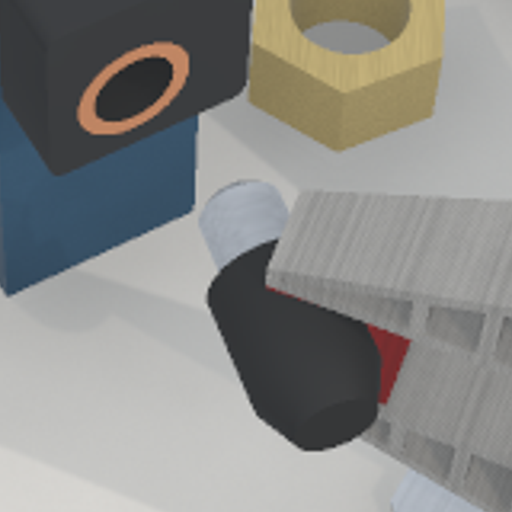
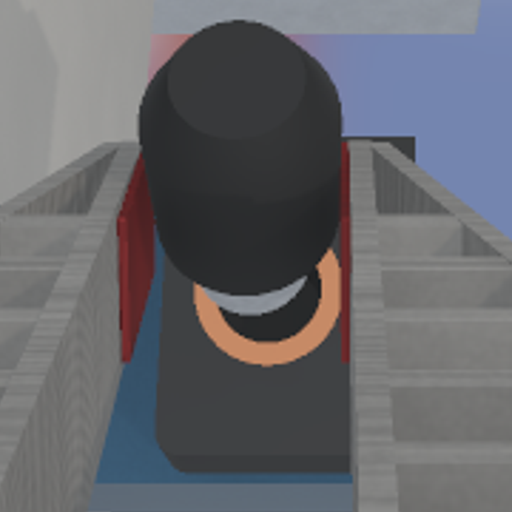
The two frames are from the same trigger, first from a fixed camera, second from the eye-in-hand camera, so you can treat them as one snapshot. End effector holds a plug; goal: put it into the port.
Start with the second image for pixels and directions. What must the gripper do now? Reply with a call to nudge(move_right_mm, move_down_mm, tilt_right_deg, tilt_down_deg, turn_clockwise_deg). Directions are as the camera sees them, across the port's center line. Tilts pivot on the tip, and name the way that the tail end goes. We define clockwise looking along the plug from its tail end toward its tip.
nudge(0.7, -3.4, 0, 10, 0)
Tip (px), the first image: (234, 199)
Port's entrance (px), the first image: (133, 89)
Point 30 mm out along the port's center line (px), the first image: (238, 241)
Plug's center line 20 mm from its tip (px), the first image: (285, 312)
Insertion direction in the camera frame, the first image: [-0.49, -0.77, 0.40]
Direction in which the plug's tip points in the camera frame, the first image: [-0.34, -0.83, 0.45]
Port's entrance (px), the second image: (268, 288)
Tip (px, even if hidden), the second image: (252, 266)
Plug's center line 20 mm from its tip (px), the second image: (245, 180)
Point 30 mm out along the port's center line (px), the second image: (257, 218)
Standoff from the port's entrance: 23.3 mm
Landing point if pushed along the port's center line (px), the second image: (262, 316)
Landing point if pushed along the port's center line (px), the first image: (154, 83)
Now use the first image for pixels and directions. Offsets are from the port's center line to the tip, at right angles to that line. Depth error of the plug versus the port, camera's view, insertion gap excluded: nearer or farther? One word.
farther
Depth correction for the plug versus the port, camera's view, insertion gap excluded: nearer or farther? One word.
nearer
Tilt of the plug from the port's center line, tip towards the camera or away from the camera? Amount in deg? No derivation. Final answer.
4° away
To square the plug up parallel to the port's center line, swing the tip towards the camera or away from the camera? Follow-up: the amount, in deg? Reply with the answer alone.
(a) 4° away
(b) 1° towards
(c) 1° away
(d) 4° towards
d
